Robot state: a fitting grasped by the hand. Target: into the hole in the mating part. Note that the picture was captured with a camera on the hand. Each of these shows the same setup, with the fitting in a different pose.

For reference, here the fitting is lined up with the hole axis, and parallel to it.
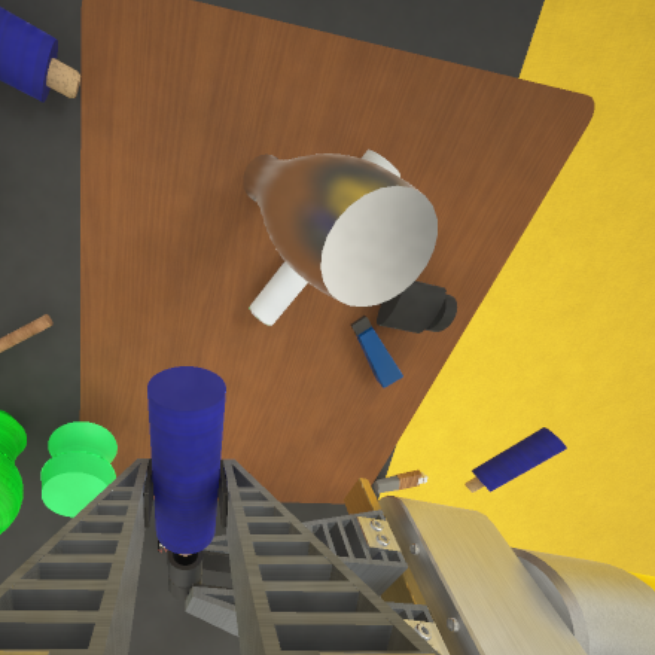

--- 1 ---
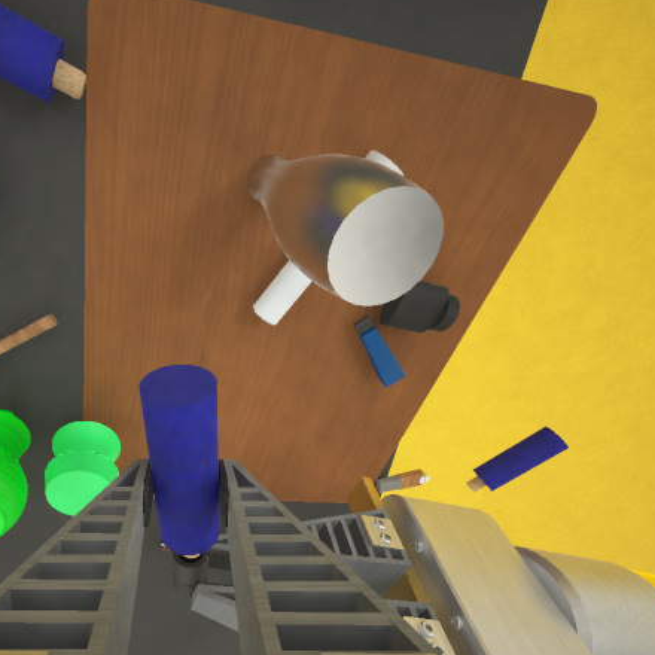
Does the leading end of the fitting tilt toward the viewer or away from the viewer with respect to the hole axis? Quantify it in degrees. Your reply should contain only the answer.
2° toward
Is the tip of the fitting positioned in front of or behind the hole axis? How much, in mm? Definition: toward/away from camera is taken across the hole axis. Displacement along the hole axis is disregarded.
2 mm in front
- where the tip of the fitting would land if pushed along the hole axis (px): (191, 557)

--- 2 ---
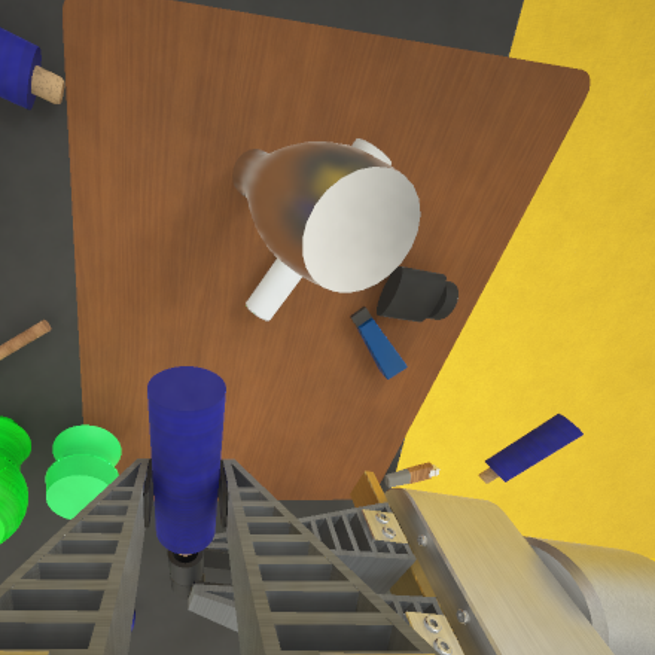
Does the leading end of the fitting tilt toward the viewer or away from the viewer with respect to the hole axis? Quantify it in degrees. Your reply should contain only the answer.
1° away
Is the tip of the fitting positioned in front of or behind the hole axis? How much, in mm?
0 mm
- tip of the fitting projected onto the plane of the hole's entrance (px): (185, 551)

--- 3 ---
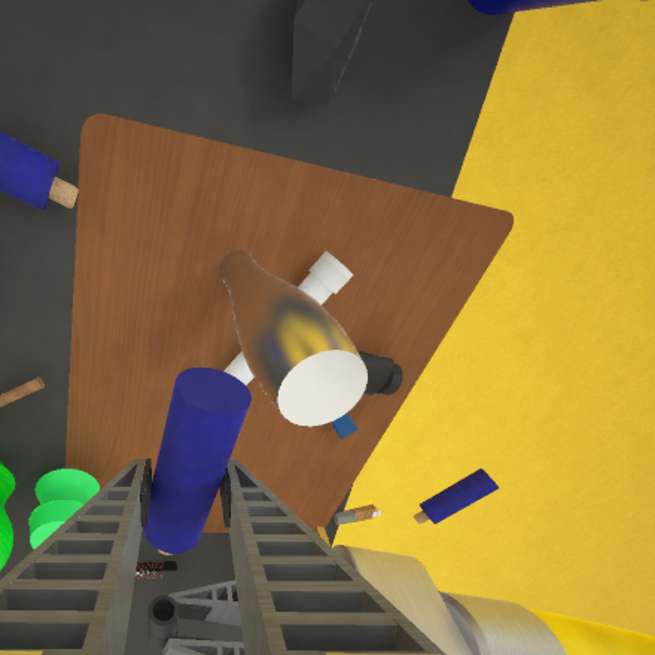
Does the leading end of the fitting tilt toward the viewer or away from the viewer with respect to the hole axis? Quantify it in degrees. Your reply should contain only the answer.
0°
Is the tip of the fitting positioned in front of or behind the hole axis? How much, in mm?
0 mm
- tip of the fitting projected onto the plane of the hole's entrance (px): (163, 610)

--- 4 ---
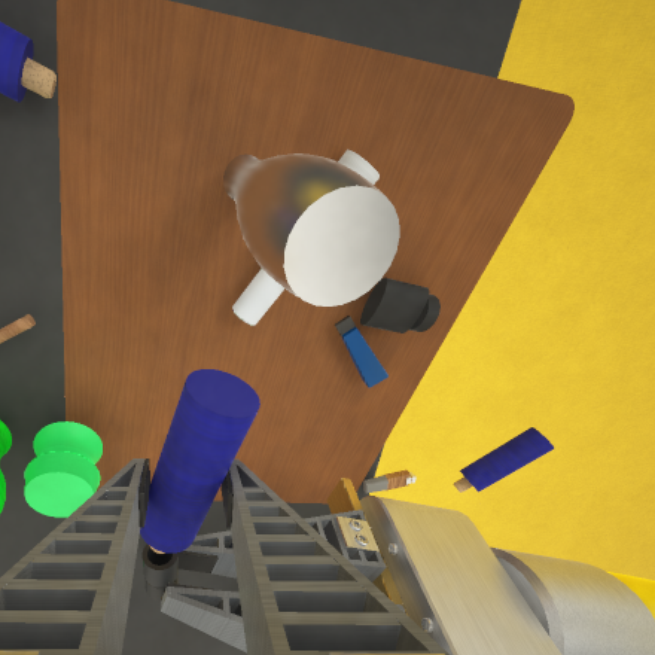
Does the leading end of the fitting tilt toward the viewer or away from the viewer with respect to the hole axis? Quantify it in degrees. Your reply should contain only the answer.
2° away
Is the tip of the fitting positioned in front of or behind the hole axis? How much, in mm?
0 mm
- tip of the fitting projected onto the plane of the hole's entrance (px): (160, 553)

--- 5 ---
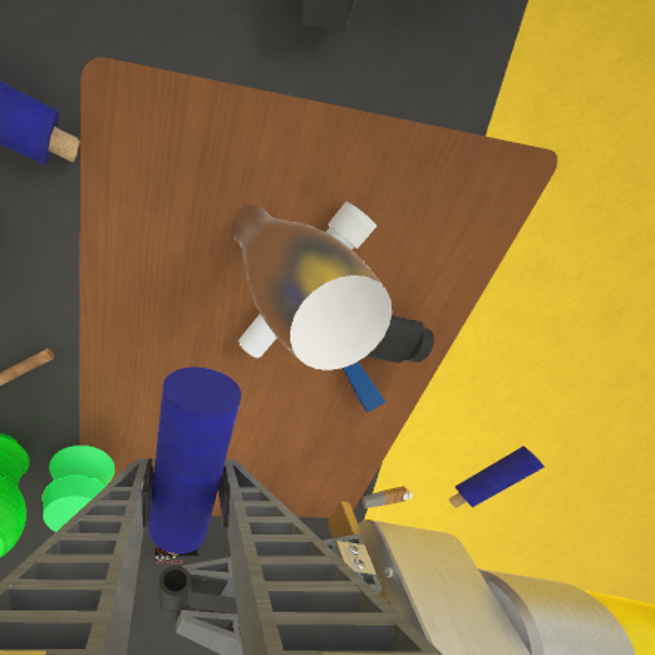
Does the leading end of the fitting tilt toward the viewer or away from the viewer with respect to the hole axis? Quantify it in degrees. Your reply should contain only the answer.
1° away
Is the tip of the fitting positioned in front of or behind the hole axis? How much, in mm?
2 mm in front
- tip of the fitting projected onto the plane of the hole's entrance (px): (175, 584)
